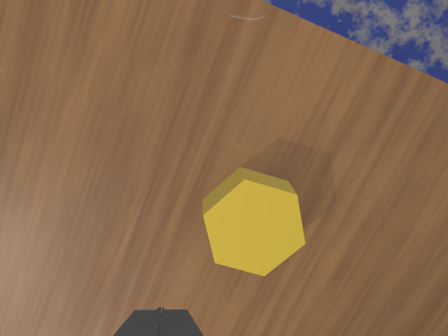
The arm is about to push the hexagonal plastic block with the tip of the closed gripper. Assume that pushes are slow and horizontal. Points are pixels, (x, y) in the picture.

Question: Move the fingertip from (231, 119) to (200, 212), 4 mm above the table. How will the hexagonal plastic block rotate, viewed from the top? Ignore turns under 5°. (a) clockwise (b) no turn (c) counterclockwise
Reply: c
